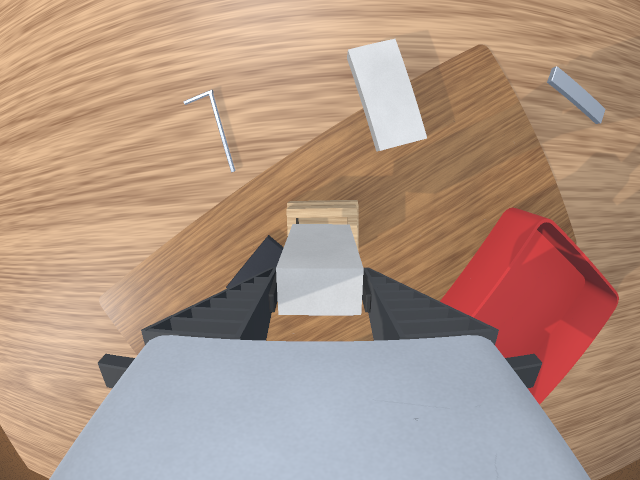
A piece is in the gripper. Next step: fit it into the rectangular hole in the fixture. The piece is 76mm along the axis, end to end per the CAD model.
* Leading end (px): (321, 240)
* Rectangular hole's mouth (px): (322, 233)
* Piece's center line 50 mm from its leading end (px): (320, 269)
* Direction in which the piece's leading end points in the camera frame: [0.01, -0.28, 0.96]
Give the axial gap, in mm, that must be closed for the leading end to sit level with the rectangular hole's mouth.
Can't tell exactly from nearly end-on: roughly 10 to 35 mm. A look from the side would help.
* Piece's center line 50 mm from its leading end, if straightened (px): (317, 265)
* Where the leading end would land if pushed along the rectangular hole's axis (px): (322, 233)
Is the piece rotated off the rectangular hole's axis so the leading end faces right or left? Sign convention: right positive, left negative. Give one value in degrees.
-1.8
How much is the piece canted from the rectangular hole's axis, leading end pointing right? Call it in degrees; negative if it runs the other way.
-1.8
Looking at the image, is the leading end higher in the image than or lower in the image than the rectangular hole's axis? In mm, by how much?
0 mm
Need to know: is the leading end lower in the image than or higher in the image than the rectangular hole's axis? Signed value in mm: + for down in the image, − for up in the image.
0
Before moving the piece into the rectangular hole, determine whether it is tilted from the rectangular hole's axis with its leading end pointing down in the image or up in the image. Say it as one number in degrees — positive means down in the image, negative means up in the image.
-2.7
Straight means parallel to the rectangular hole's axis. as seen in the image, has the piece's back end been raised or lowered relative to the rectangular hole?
it's been lowered.
